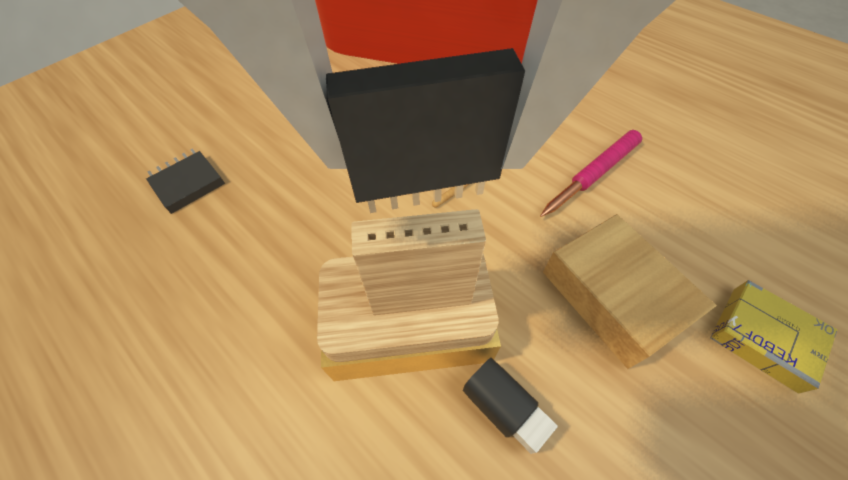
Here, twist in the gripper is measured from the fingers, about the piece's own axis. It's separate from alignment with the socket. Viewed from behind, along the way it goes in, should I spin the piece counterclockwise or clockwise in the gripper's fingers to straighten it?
clockwise

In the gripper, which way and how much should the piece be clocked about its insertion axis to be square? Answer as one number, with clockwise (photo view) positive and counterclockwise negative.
11°

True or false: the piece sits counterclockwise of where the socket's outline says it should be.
True.

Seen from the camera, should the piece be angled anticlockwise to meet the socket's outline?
No

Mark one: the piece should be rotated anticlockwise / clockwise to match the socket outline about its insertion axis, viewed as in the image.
clockwise

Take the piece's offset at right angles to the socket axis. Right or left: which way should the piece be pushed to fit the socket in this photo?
It should be pushed to the left.

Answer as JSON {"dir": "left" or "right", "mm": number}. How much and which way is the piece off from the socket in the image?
{"dir": "right", "mm": 2.5}

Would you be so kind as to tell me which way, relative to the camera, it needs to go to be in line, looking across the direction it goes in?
Away from the camera
